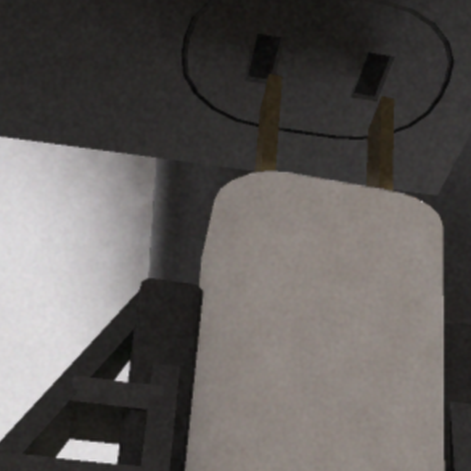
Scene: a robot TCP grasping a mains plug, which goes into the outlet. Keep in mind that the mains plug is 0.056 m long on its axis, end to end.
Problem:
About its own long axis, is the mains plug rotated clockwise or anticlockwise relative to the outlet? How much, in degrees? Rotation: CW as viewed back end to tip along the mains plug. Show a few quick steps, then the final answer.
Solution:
Across its tip, its midline runs from [264, 89] to [387, 113]
Matched to the outlet, that would run from [264, 89] to [387, 113]
So it's rolled about 0°
Final answer: 0 deg
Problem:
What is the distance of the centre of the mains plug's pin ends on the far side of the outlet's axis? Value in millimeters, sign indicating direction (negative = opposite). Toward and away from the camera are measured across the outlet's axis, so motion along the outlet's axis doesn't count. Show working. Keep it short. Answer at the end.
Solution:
Tip at [326, 101], outlet at [318, 68]
Gap along the axis ≈ 5.3 mm
Pushed straight in, it lands at [326, 64]
Its miss has a component of 4.0 px nearer to the camera
Scale that way ≈ 5.81 px/mm
Offset = 4.0 / 5.81 = 0.7 mm
Final answer: -0.7
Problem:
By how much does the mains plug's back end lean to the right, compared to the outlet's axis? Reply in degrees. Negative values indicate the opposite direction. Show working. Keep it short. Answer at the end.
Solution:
Tip at [326, 101]
30 mm back along its center line: [314, 335]
If it were straight, that would be at [329, 337]
The difference has a component of 14.5 px to the left
At about 9.84 px/mm, that's 14.5 / 9.84 = 1.5 mm
Its back end leans asin(1.5 / 30) = 3° that way, so its tip points to the right
Final answer: -3
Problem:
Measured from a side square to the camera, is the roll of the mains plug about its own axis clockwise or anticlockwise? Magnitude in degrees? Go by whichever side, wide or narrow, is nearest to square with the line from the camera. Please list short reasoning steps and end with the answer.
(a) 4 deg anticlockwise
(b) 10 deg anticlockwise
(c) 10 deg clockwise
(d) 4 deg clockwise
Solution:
Across its tip, its midline runs from [264, 89] to [387, 113]
Square to the camera, that would run from [263, 96] to [389, 106]
So it's rolled about 10° clockwise
Final answer: c
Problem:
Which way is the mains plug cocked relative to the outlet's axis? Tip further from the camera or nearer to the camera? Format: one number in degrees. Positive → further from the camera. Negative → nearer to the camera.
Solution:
1
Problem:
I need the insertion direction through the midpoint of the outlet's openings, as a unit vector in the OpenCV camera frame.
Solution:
[-0.05, -0.91, 0.42]
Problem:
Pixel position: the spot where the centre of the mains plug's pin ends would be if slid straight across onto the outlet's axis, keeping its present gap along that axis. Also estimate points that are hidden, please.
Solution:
[318, 105]
